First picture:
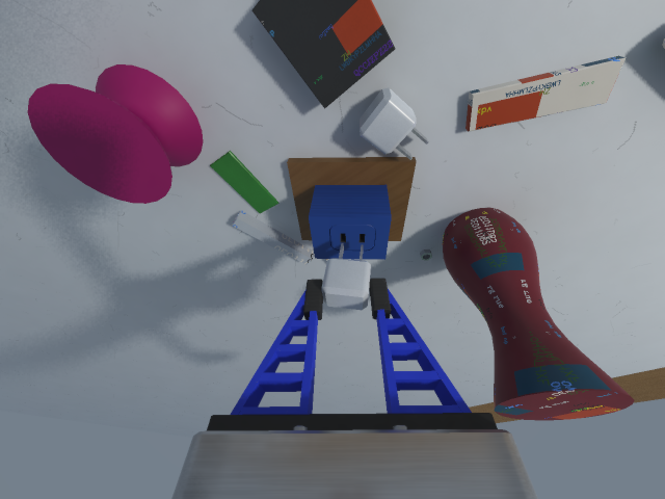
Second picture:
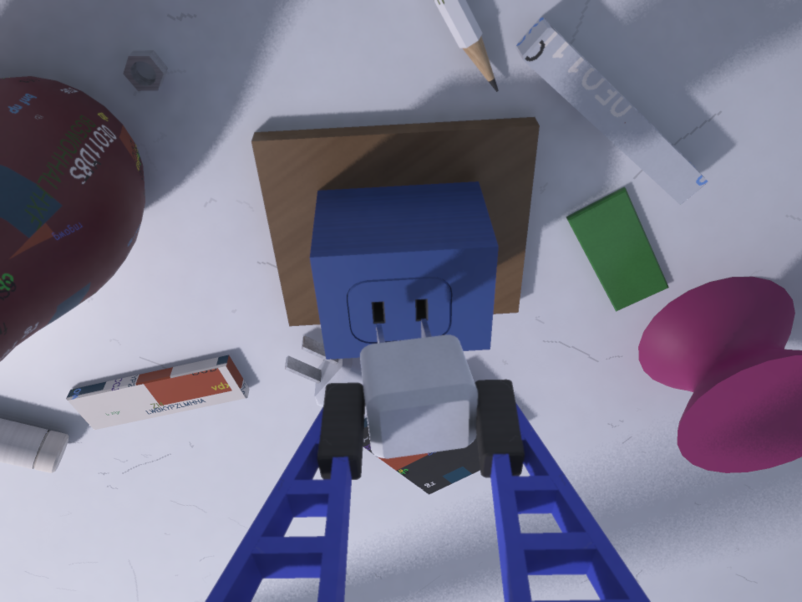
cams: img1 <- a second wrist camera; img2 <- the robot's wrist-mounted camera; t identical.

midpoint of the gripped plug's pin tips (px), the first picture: (352, 246)
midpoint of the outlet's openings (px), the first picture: (352, 238)
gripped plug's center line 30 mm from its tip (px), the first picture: (346, 287)
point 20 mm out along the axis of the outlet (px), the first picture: (352, 260)
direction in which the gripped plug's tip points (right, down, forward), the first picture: [0.14, -0.77, 0.62]
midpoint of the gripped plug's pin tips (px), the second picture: (401, 329)
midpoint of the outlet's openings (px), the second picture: (400, 311)
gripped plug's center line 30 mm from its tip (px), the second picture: (418, 402)
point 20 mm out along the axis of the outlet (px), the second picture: (403, 359)
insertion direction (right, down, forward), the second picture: [-0.05, -0.63, 0.77]
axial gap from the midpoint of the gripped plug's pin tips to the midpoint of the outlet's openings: 8.0 mm
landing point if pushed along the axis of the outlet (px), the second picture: (400, 311)
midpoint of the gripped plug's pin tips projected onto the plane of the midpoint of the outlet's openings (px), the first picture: (352, 238)

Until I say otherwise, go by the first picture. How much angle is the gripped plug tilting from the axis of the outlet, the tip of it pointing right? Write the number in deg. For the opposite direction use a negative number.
+5

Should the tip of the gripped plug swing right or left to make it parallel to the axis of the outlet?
left

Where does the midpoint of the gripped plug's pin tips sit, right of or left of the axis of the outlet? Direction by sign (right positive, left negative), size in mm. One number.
0.0

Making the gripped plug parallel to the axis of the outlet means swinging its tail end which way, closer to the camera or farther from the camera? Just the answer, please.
closer

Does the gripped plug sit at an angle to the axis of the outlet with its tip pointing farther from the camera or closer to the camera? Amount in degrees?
closer, 6°
